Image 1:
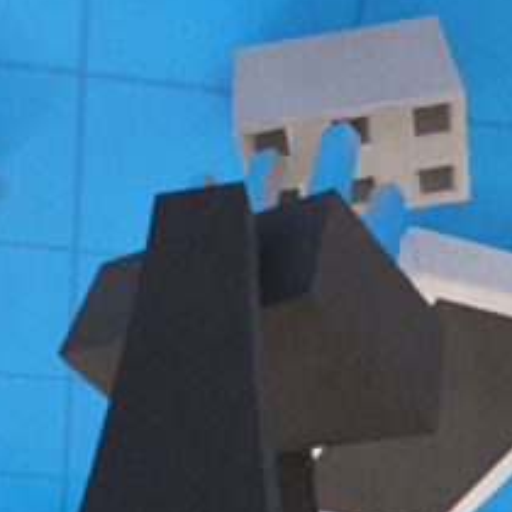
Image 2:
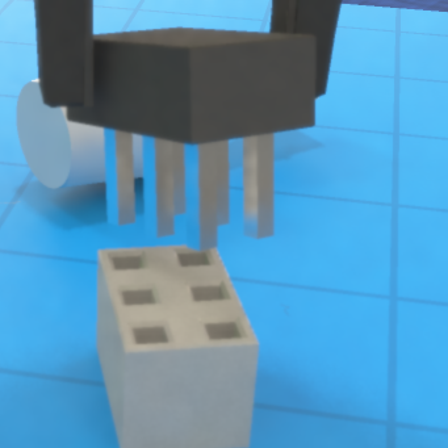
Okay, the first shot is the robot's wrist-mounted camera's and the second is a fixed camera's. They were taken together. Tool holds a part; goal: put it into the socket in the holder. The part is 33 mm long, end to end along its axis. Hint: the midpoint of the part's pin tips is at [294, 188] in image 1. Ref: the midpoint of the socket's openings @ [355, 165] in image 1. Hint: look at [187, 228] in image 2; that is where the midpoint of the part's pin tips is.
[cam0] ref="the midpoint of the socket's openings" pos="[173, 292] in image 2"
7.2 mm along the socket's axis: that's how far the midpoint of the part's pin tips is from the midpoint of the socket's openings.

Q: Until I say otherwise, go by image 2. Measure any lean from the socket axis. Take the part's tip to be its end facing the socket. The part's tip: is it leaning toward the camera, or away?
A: toward
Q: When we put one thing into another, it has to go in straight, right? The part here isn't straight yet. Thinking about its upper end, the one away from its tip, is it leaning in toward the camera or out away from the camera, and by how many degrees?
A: Out away from the camera, 14.1 degrees.
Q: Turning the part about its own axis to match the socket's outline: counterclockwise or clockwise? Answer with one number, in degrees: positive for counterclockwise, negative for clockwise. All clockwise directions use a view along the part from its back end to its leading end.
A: -25.1
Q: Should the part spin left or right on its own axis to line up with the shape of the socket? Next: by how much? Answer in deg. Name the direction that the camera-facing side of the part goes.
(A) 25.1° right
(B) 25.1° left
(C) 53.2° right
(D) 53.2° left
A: B
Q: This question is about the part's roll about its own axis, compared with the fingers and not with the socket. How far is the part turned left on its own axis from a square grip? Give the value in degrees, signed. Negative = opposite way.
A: -25.0
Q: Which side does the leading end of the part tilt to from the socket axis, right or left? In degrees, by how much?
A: 4.3° right
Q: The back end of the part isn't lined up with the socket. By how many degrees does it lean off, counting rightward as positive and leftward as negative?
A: -4.3°
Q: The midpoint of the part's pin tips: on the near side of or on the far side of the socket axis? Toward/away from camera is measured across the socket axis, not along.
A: Far side
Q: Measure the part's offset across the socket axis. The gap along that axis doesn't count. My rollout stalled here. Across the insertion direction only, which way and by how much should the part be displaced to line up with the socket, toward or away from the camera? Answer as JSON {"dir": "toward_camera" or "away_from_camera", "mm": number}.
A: {"dir": "toward_camera", "mm": 10}
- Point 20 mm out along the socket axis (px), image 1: [372, 265]
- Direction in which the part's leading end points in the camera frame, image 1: [0.24, -0.63, 0.74]
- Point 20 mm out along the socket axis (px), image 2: [179, 186]
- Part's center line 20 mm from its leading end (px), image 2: [185, 113]
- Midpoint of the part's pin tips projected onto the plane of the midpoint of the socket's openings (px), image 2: [185, 264]
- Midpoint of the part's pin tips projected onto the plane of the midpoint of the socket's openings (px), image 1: [291, 155]
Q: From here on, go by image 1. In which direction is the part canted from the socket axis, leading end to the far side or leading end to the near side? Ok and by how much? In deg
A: 2.0° to the near side
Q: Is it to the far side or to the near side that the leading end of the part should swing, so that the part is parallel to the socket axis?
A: Far side
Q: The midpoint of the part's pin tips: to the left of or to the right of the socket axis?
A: Left
